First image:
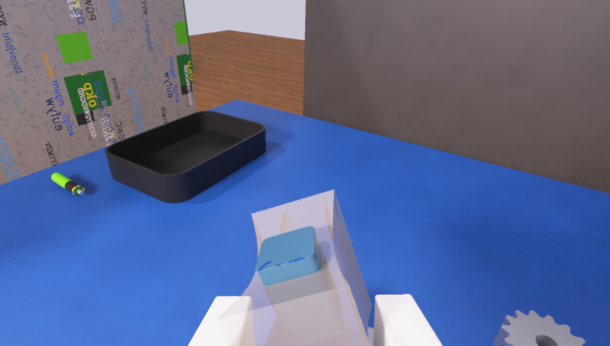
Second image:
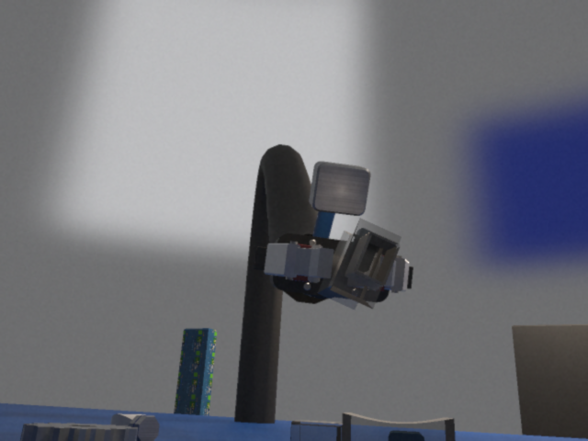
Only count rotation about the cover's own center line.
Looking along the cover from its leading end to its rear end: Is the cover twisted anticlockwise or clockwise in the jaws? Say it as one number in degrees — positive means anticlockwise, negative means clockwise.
-17
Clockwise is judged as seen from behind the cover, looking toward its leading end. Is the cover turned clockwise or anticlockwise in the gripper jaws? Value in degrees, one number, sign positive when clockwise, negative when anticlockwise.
-17
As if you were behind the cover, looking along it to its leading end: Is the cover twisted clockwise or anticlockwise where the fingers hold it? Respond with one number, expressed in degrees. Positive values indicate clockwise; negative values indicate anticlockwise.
-17
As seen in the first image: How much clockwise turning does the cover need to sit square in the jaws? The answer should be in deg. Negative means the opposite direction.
17
